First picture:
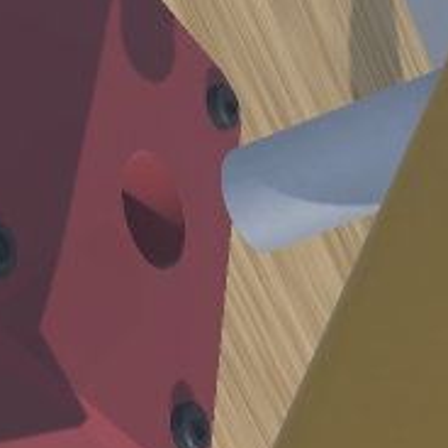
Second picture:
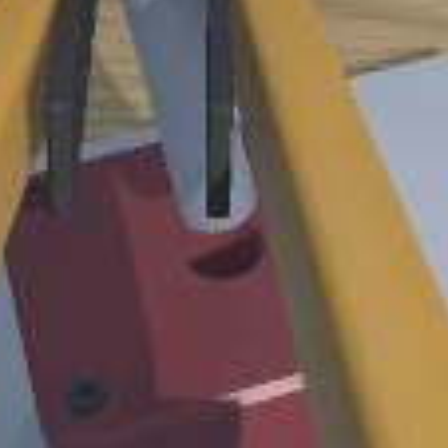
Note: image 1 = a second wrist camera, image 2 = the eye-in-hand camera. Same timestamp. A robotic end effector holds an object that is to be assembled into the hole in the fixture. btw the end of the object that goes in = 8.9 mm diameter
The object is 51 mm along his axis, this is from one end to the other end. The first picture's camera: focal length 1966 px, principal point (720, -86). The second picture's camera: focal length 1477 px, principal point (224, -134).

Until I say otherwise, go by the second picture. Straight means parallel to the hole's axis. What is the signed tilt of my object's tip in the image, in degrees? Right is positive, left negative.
6°

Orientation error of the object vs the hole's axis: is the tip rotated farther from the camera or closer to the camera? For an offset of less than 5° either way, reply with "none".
none

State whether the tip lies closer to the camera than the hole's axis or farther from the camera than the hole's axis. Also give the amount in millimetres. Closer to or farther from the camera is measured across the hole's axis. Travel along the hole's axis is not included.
Closer, 2 mm

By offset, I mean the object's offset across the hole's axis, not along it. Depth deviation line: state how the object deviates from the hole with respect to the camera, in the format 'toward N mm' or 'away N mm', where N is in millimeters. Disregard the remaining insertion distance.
toward 2 mm

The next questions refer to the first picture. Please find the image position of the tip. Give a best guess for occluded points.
(252, 200)

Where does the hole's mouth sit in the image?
(154, 210)

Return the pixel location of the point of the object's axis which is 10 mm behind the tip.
(358, 159)

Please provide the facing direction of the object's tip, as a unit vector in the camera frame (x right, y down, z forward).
[-0.91, 0.36, 0.22]

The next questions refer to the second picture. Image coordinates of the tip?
(218, 203)

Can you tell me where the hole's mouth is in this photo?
(223, 247)

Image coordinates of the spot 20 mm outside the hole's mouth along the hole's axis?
(210, 121)

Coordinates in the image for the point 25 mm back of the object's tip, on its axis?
(174, 36)

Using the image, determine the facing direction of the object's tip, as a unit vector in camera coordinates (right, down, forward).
[0.18, 0.83, 0.52]

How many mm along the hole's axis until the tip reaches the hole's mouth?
9 mm

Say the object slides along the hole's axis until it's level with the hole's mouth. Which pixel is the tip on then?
(224, 261)

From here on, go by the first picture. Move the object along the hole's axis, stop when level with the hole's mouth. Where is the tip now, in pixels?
(148, 229)
